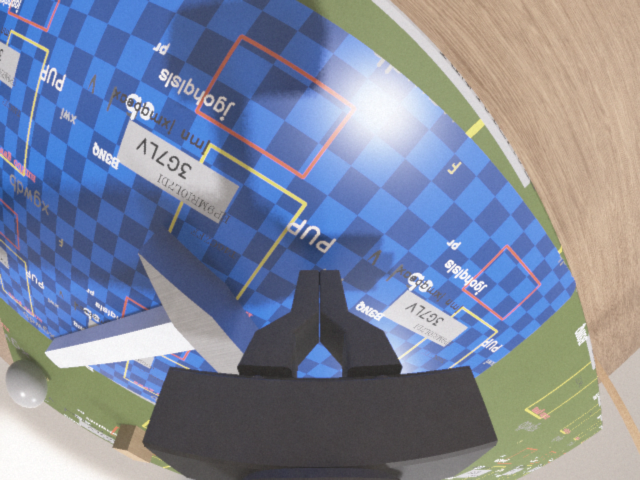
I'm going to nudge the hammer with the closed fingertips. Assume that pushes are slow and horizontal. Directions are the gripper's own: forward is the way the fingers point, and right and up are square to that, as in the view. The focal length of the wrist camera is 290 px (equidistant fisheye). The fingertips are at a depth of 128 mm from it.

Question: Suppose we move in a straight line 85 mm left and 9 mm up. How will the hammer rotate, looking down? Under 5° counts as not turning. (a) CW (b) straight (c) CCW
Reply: c

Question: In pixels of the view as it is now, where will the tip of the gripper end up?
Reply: [145, 267]

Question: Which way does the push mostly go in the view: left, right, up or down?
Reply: left
